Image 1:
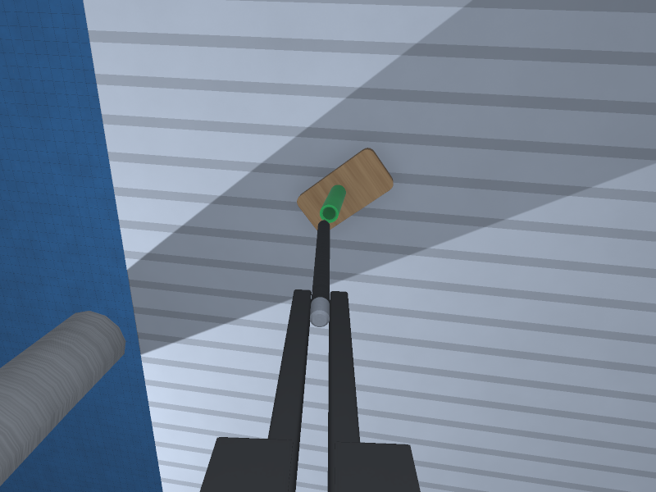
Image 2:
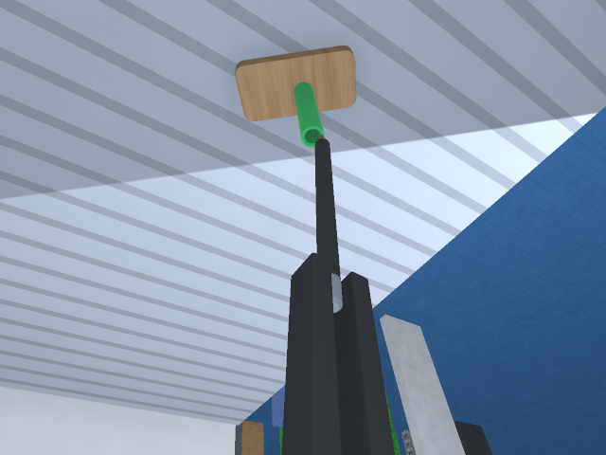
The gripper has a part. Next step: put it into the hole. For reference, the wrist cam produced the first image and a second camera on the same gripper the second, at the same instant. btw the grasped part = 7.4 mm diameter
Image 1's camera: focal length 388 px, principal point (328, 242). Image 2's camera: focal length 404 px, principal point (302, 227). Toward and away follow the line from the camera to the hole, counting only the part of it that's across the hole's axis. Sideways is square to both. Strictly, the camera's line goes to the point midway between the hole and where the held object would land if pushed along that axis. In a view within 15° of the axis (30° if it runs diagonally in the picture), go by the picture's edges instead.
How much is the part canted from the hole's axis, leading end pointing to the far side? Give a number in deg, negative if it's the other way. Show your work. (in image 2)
Leading end at (321, 135)
50 mm back along its center line: (324, 187)
If it were straight, that would be at (336, 194)
The difference has a component of 8.5 px to the near side
At about 1.88 px/mm, that's 8.5 / 1.88 = 4.5 mm
Its tail end leans asin(4.5 / 50) = 5° that way, so its leading end points to the far side
So: 5

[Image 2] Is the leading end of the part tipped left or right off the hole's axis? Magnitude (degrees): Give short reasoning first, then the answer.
Leading end at (321, 135)
50 mm back along its center line: (324, 187)
If it were straight, that would be at (336, 194)
The difference has a component of 10.0 px left
At about 2.39 px/mm, that's 10.0 / 2.39 = 4.2 mm
Its tail end leans asin(4.2 / 50) = 5° that way, so its leading end points right
So: 5° right

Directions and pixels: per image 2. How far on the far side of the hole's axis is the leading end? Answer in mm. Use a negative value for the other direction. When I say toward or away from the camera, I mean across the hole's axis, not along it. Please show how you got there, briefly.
Image 2: leading end at (321, 135), hole at (312, 137)
Image 1: leading end at (324, 220), hole at (329, 213)
Let g be the gap along the axis, d the offset away from image 2's camera, and s the offset to the right in image 2
s ≈ 4.7 mm
In image 2 it looks 0.0 mm out along the axis: 0.5 g + 0.86 d - 0.02 s = 0.0
In image 1 it looks 4.8 mm out along the axis: 0.32 g - 0.41 d + 0.86 s = 4.8
Solving: g = 1.4 mm, d = -0.7 mm
So: -0.7

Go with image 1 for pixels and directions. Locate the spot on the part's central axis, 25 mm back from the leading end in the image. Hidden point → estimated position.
(323, 233)

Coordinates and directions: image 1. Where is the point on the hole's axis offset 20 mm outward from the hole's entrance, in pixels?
(324, 223)

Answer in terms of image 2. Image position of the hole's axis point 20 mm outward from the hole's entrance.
(317, 158)

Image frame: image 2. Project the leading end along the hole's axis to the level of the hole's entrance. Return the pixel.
(321, 133)

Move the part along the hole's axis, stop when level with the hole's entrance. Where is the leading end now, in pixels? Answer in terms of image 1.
(324, 219)
